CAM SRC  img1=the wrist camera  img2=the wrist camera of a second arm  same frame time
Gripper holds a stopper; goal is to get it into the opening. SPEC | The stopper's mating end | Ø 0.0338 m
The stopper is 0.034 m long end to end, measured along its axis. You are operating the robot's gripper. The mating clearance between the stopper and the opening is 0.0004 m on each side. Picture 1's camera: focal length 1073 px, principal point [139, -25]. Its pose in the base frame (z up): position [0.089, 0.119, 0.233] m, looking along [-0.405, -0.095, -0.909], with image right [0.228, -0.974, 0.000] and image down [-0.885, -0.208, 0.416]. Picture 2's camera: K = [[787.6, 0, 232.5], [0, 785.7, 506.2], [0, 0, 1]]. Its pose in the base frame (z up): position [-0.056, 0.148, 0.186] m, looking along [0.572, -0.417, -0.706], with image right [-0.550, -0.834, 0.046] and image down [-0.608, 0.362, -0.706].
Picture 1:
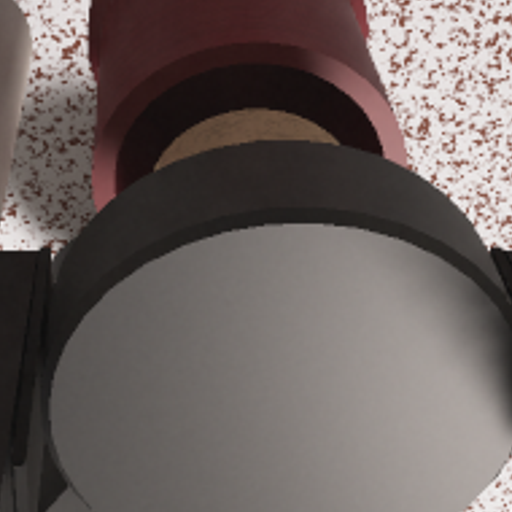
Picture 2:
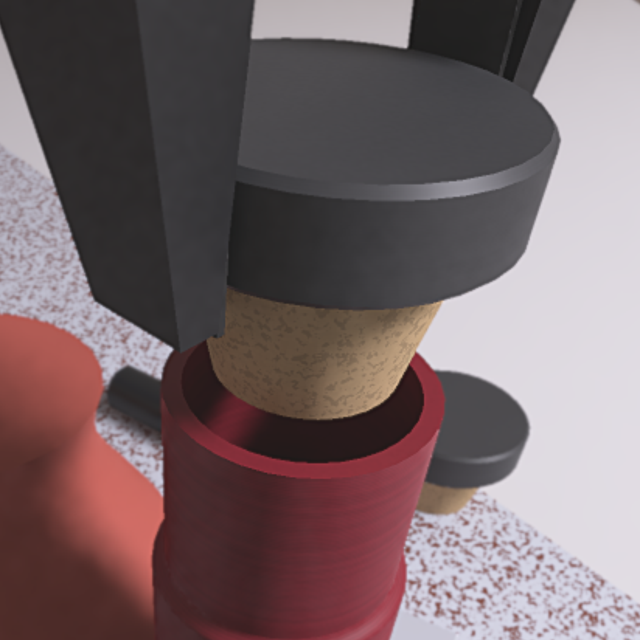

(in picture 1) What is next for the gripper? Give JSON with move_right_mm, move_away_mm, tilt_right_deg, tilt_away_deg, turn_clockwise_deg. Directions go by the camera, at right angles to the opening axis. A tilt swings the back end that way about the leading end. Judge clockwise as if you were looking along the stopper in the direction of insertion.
{"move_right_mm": 0.0, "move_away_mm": 0.0, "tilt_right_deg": 0, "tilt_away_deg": 0, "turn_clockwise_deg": 0}
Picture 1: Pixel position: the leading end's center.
[252, 199]
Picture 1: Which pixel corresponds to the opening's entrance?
[249, 181]
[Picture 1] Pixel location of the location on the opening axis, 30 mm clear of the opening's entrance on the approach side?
[276, 354]
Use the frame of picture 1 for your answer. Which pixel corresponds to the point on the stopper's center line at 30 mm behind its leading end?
[281, 383]
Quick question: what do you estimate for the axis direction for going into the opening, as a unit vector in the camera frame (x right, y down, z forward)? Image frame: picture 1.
[0.00, -0.42, 0.91]
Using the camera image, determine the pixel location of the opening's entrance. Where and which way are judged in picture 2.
[302, 382]
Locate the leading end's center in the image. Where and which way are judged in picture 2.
[305, 360]
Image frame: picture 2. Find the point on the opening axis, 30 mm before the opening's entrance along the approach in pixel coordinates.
[330, 170]
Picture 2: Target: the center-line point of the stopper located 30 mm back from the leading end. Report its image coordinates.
[335, 137]
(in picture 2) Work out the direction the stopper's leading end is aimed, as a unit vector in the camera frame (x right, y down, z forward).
[-0.05, 0.71, 0.71]
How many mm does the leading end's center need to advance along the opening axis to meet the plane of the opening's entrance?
3.8 mm
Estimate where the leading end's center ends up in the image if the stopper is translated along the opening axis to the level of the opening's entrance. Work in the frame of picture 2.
[302, 382]
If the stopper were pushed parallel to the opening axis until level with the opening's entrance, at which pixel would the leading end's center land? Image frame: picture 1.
[249, 181]
